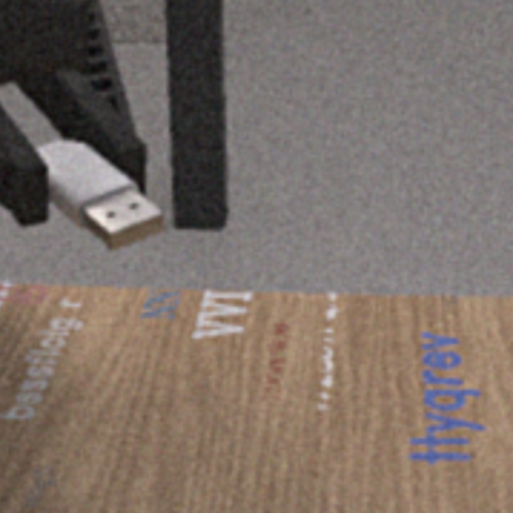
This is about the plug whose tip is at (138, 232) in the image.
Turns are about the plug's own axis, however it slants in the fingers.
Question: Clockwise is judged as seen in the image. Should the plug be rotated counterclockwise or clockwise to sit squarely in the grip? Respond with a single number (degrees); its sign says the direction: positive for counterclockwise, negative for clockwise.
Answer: -6.2
